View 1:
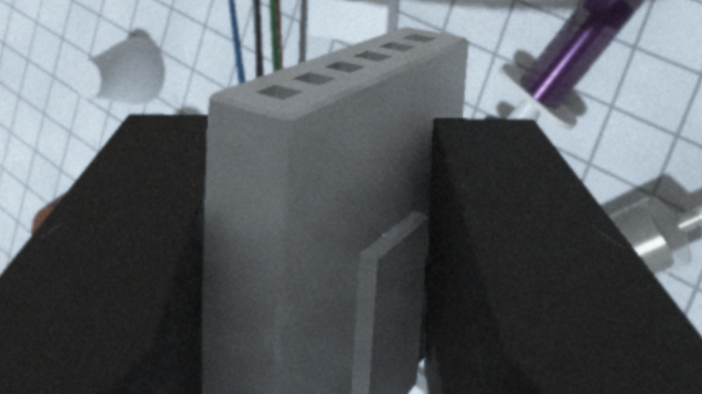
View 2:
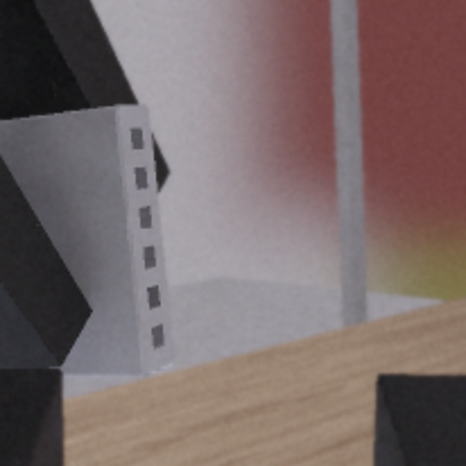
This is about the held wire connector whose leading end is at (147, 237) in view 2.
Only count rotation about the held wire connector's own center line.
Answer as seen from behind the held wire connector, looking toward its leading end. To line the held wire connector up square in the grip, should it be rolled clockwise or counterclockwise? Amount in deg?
32 degrees clockwise

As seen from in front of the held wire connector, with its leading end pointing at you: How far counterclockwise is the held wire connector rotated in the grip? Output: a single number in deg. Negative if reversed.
-32

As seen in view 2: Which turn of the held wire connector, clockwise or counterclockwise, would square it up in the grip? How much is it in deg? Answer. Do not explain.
32 degrees counterclockwise

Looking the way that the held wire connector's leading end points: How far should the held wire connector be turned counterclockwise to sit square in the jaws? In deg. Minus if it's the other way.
-32

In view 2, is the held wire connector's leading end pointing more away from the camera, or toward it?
Toward
